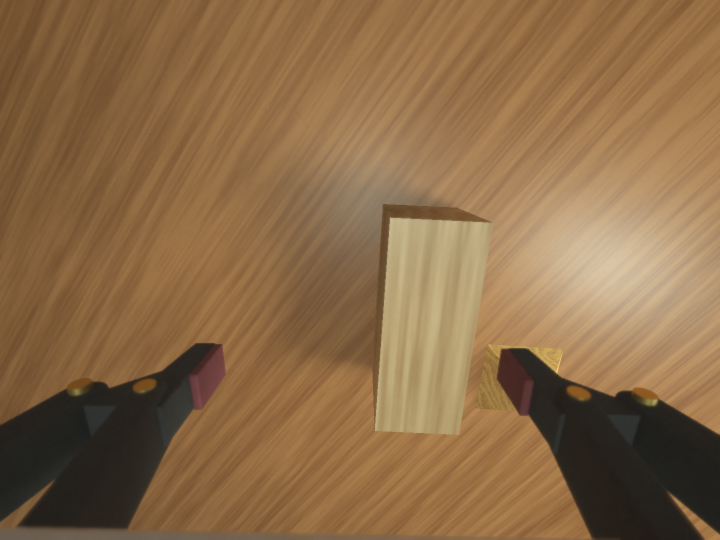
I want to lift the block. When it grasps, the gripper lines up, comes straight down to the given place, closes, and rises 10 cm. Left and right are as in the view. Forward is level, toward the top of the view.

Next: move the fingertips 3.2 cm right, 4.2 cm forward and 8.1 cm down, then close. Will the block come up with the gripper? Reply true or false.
false

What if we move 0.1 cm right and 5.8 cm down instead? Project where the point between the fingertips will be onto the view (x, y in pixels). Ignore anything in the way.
[365, 294]

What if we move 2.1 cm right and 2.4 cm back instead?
[424, 425]

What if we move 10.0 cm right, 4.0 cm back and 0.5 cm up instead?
[670, 478]

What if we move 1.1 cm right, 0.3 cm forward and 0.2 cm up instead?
[397, 355]
